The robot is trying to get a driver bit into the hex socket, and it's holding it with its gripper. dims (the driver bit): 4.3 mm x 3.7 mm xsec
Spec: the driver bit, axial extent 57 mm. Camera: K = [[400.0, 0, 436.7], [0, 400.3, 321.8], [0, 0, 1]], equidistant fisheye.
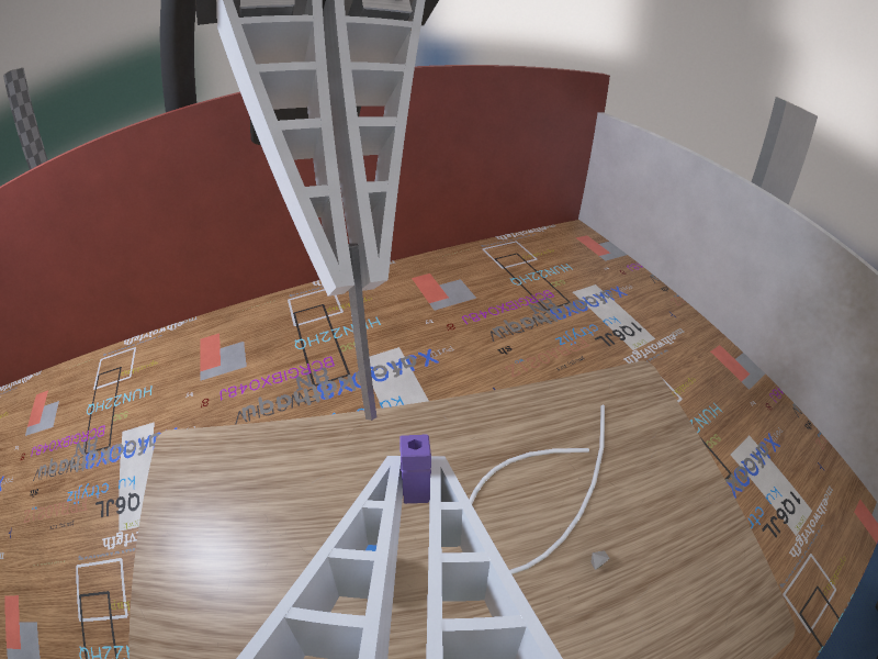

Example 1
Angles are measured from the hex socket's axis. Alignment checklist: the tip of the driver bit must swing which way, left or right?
left
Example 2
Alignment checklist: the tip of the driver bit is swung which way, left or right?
right
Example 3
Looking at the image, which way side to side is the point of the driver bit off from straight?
Right
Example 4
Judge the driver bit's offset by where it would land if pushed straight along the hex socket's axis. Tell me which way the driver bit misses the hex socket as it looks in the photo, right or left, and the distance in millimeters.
Left, 13 millimeters
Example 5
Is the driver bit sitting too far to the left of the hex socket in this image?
Yes
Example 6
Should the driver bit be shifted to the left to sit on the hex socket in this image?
No
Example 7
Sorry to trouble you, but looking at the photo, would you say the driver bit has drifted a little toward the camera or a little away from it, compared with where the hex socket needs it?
away
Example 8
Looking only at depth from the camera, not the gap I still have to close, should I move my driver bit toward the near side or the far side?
Toward the near side.
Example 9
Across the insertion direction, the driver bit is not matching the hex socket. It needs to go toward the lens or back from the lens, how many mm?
Toward the lens, 12 mm.
